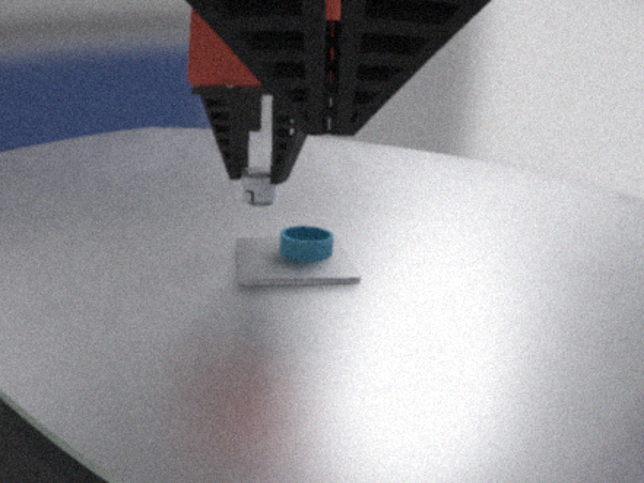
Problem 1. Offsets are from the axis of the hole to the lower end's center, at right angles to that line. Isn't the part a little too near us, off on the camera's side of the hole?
No
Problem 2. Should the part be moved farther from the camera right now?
No
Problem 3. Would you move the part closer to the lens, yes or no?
Yes
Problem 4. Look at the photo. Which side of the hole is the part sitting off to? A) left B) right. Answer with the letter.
A
